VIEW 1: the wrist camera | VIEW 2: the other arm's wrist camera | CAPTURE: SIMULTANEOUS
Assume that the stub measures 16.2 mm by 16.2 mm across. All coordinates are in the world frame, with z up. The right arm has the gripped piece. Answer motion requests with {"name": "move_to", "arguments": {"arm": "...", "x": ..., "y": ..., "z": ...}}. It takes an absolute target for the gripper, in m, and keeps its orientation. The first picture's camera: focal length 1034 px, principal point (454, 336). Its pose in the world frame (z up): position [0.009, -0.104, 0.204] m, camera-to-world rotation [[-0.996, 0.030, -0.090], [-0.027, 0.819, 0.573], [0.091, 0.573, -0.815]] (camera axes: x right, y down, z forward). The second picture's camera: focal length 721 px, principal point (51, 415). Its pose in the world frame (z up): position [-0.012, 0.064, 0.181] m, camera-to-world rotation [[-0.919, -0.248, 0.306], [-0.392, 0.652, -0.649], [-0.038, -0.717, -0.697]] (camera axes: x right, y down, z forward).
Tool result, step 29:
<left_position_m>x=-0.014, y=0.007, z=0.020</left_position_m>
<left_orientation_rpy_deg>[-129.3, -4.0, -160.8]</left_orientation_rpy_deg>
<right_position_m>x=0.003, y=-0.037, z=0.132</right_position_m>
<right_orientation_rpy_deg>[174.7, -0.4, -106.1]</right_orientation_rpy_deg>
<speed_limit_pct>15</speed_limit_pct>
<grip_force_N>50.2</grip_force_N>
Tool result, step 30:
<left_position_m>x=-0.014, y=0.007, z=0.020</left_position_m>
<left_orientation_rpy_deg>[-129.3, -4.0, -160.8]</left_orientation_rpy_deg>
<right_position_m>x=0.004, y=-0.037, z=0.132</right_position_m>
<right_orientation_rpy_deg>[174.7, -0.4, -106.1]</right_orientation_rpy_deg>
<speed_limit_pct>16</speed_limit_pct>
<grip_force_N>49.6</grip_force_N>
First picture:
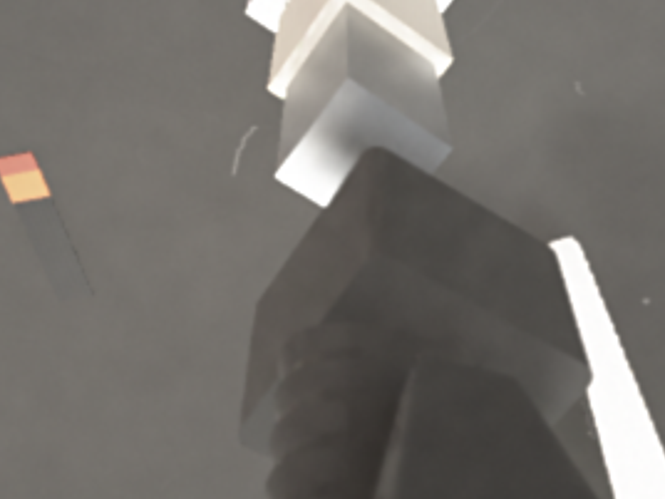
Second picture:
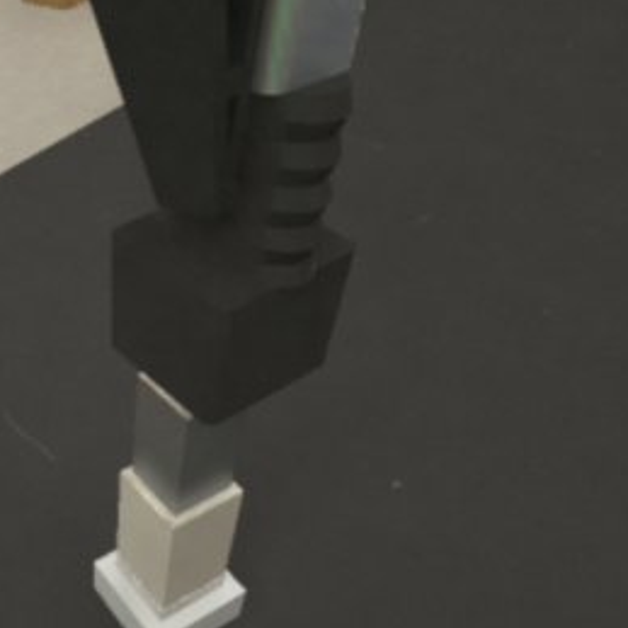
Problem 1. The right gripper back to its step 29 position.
{"name": "move_to", "arguments": {"arm": "right", "x": 0.003, "y": -0.037, "z": 0.132}}
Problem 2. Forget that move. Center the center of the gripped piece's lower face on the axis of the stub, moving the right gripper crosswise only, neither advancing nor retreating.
{"name": "move_to", "arguments": {"arm": "right", "x": 0.009, "y": -0.046, "z": 0.132}}
